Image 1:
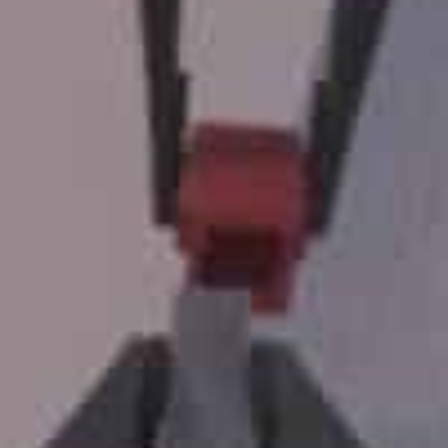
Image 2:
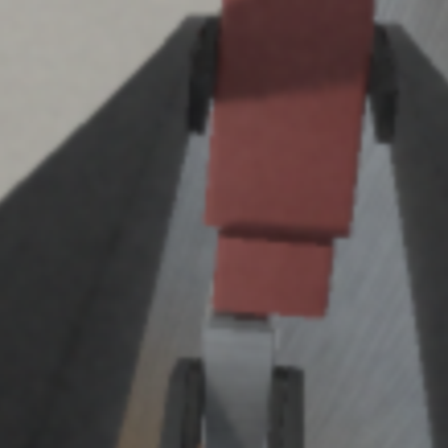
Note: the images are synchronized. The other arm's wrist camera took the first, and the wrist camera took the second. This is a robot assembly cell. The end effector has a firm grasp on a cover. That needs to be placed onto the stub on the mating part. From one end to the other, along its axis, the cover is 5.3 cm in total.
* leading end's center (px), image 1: [240, 266]
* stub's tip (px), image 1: [209, 308]
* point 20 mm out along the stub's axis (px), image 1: [212, 216]
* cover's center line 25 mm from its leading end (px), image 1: [242, 201]
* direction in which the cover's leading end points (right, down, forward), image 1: [-0.09, 0.43, -0.90]
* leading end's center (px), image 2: [270, 292]
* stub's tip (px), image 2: [242, 300]
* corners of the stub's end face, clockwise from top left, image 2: [215, 277], [276, 281], [271, 324], [207, 319]
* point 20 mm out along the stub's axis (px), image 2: [246, 201]
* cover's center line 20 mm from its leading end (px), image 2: [283, 166]
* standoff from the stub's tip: 0.006 m
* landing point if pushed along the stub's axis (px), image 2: [268, 318]
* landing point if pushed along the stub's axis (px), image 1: [240, 293]
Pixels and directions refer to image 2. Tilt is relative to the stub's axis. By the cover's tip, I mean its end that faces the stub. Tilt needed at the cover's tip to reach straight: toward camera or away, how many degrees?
Away, 19°
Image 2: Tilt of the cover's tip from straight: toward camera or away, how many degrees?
Toward, 19°
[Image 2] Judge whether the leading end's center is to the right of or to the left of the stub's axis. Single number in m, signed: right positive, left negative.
0.004
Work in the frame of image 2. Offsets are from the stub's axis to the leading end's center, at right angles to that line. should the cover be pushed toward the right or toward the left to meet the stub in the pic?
toward the left
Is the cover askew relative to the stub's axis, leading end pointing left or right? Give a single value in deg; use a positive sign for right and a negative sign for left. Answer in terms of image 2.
-3
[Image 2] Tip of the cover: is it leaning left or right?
Left.
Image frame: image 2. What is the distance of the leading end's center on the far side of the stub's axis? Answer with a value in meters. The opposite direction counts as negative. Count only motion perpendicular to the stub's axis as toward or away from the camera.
-0.004
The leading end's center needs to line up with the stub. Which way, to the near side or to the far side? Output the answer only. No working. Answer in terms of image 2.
far side
